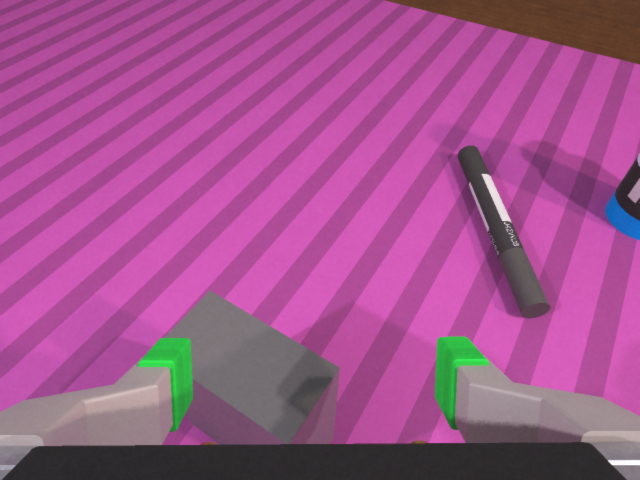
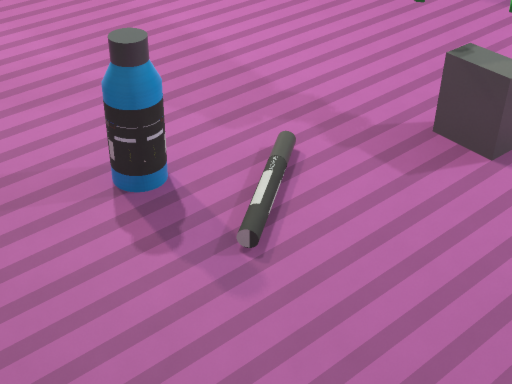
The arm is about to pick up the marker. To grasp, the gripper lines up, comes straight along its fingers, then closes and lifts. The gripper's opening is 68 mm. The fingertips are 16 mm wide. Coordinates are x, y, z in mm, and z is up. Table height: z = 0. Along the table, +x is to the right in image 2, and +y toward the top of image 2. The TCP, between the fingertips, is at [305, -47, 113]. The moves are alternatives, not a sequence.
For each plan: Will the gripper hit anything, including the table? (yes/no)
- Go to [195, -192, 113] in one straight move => no
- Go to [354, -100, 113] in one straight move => no
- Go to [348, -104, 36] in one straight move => yes
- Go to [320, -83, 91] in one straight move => no
